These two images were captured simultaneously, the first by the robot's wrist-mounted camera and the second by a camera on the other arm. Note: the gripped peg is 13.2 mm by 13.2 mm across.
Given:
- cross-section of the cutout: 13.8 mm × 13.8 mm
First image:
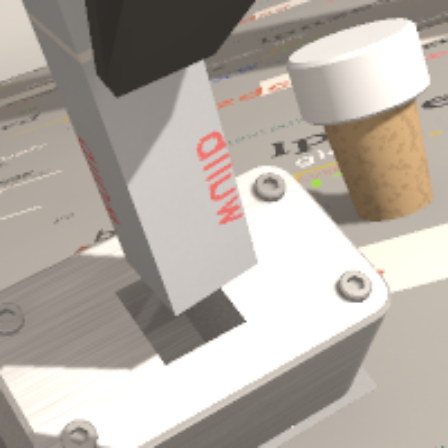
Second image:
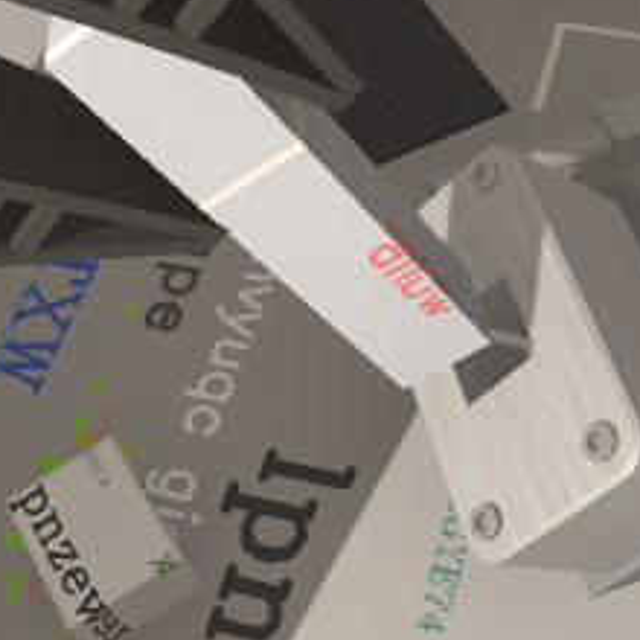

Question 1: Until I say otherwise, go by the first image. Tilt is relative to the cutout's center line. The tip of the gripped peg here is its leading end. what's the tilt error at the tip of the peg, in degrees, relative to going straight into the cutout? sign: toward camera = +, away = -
+8.1°

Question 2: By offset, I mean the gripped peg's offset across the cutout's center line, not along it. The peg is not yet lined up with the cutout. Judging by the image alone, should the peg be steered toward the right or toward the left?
Toward the left

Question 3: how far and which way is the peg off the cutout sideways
0.9 mm right

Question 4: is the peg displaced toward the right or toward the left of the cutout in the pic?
toward the right

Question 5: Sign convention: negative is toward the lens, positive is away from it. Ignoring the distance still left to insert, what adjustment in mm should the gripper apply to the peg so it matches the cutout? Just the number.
-0.7

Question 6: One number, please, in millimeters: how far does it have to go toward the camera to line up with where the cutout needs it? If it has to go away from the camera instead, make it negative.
+0.7 mm

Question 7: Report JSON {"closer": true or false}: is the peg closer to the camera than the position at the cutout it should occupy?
{"closer": false}

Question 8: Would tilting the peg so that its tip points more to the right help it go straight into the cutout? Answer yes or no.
no

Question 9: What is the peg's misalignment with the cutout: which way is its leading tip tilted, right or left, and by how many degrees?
Right, 18.0 degrees
